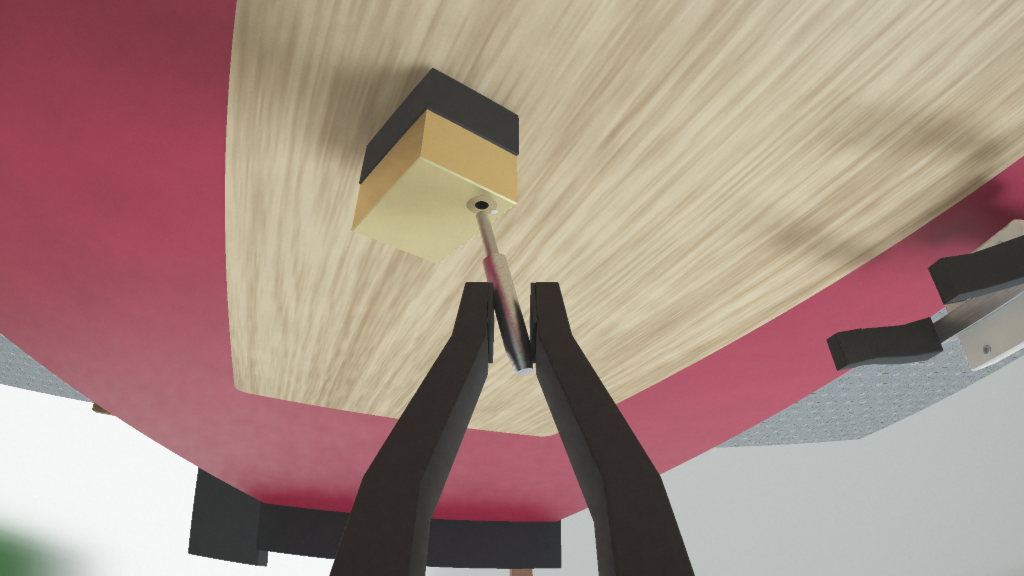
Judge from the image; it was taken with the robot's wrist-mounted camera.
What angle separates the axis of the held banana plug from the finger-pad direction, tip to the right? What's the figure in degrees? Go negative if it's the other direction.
-14

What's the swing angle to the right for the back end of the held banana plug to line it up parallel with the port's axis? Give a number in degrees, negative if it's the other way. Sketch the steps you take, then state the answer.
Tip at (481, 213)
50 mm back along its center line: (520, 356)
If it were straight, that would be at (476, 360)
The difference has a component of 43.8 px to the right
At about 3.62 px/mm, that's 43.8 / 3.62 = 12.1 mm
Its back end leans asin(12.1 / 50) = 14° that way, so its tip points to the left
=> -14

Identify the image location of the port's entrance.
(481, 205)

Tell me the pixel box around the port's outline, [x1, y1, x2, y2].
[474, 200, 488, 209]

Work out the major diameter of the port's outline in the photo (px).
14 px

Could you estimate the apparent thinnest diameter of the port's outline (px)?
8 px

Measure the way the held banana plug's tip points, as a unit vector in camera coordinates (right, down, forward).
[-0.24, -0.85, 0.46]

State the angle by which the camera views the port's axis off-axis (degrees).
53 degrees

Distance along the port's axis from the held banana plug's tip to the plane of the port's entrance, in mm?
3.4 mm

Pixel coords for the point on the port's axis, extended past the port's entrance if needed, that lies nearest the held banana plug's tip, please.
(481, 213)

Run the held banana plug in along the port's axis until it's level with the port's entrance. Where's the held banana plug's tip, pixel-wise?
(481, 205)
